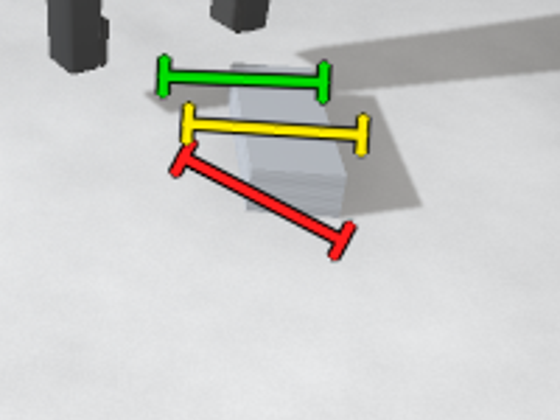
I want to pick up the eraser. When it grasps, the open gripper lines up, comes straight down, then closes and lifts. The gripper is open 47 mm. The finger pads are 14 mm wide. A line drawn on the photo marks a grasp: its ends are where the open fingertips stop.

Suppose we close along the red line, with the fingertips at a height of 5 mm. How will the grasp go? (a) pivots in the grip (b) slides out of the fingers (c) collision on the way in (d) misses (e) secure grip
b
